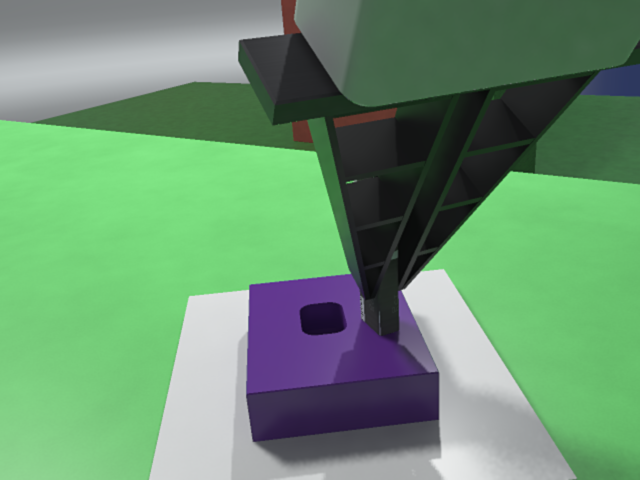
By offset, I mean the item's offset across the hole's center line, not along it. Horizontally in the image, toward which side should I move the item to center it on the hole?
The left.

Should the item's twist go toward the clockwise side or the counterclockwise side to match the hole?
clockwise

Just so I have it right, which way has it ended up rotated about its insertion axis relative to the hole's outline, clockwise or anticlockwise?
Anticlockwise

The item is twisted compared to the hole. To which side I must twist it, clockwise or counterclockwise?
Clockwise

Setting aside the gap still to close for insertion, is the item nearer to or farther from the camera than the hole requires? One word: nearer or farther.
nearer

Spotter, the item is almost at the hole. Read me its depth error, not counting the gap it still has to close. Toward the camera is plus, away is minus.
+7 mm
